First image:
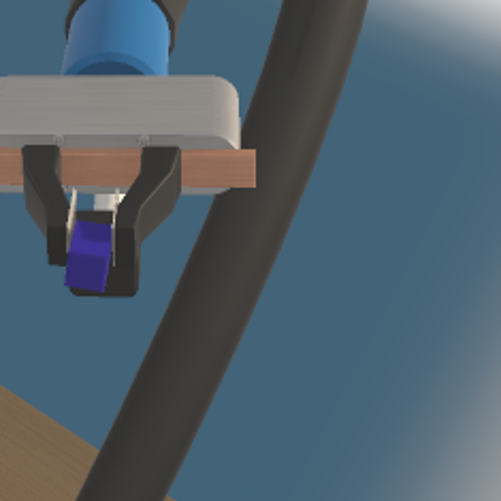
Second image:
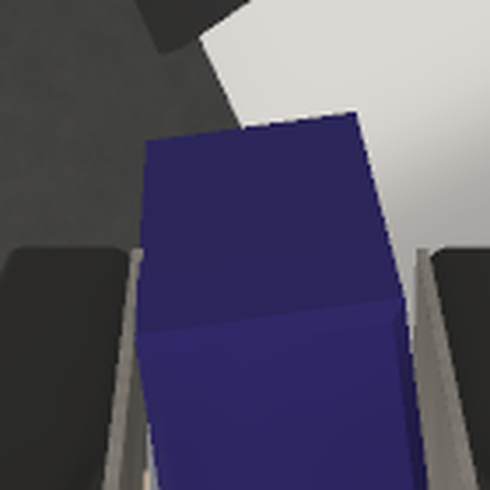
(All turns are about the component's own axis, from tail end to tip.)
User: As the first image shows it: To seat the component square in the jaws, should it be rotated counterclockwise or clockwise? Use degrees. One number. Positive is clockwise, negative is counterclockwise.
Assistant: -8

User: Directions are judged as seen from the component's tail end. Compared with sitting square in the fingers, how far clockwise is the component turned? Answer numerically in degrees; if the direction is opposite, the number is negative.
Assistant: -8

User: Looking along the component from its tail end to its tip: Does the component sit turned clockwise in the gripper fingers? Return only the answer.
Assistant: No
